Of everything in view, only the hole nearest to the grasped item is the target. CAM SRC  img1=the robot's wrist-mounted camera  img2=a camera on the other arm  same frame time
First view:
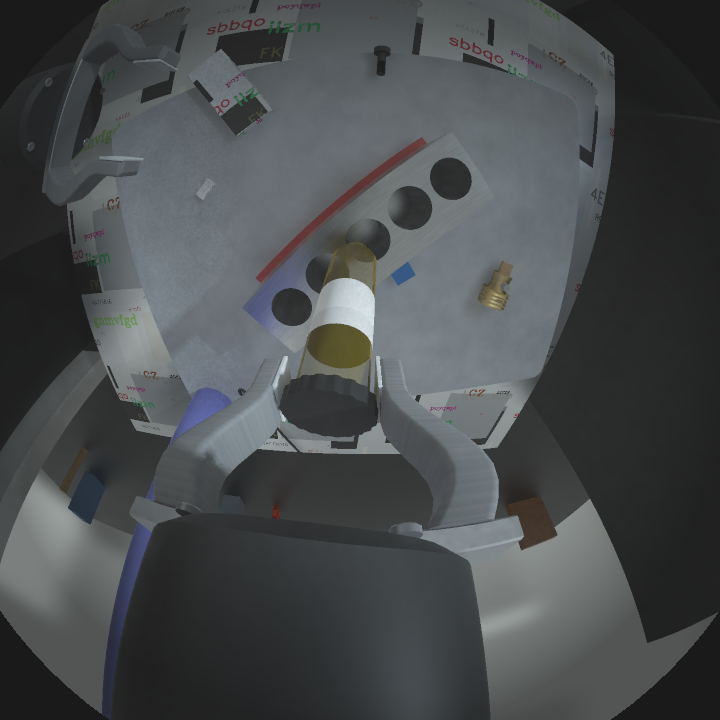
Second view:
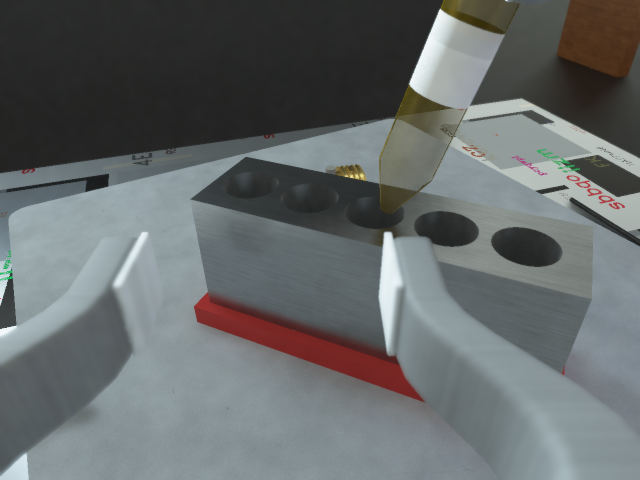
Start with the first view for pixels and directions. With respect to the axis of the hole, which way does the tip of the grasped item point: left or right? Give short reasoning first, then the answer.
Tip at [357, 245]
50 mm back along its center line: [349, 289]
If it were straight, that would be at [363, 264]
The difference has a component of 14.6 px left
At about 2.04 px/mm, that's 14.6 / 2.04 = 7.2 mm
Its back end leans asin(7.2 / 50) = 8° that way, so its tip points right
Answer: right
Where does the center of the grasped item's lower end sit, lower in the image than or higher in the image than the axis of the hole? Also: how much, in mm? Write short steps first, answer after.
Tip at [357, 245], hole at [367, 240]
Gap along the axis ≈ 4.8 mm
Pushed straight in, it lands at [356, 244]
Its miss has a component of 3.4 px down in the image
Scale that way ≈ 1.44 px/mm
Offset = 3.4 / 1.44 = 2.4 mm
Answer: lower, 2.4 mm
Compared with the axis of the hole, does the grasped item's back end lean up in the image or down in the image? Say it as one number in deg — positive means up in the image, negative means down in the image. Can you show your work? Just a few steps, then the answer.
Tip at [357, 245]
50 mm back along its center line: [349, 289]
If it were straight, that would be at [363, 264]
The difference has a component of 25.8 px down in the image
At about 1.92 px/mm, that's 25.8 / 1.92 = 13.4 mm
Its back end leans asin(13.4 / 50) = 16° that way, so its tip points up in the image
Answer: -16
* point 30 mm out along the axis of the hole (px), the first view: [373, 249]
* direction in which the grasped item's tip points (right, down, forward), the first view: [0.07, -0.77, 0.64]
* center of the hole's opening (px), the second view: [374, 212]
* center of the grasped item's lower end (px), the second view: [386, 209]
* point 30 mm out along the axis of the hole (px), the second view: [377, 157]
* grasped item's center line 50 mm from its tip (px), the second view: [429, 116]
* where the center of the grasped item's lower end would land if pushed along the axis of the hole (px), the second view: [386, 218]
